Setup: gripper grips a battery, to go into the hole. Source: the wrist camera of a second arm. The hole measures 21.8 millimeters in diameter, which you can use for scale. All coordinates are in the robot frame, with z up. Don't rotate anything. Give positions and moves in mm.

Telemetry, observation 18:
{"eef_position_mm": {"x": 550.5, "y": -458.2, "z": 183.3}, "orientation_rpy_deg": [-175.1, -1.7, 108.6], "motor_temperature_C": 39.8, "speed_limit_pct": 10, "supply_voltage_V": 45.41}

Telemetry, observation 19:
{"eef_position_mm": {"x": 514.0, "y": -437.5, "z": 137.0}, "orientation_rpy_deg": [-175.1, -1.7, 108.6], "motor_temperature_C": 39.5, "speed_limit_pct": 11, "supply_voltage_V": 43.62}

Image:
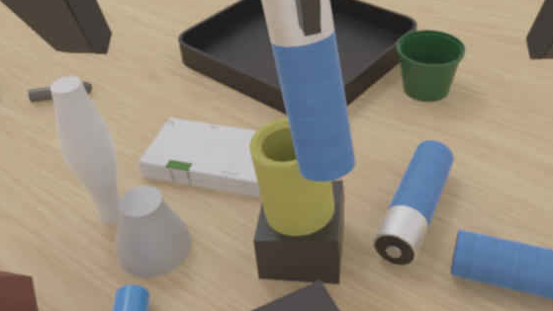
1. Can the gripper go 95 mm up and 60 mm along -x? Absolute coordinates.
{"x": 454.0, "y": -437.5, "z": 232.0}
